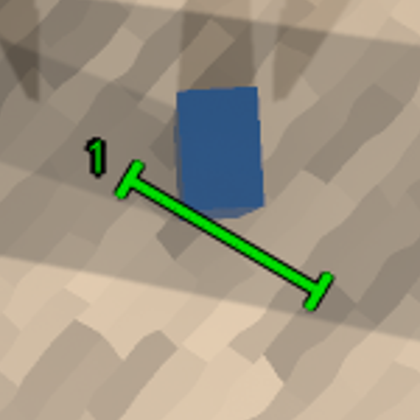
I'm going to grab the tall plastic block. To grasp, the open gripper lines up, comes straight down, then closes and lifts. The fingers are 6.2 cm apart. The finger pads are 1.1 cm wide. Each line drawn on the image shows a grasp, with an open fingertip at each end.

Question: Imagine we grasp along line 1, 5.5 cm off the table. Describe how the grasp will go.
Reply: A finger catches its edge, and pushes it aside.
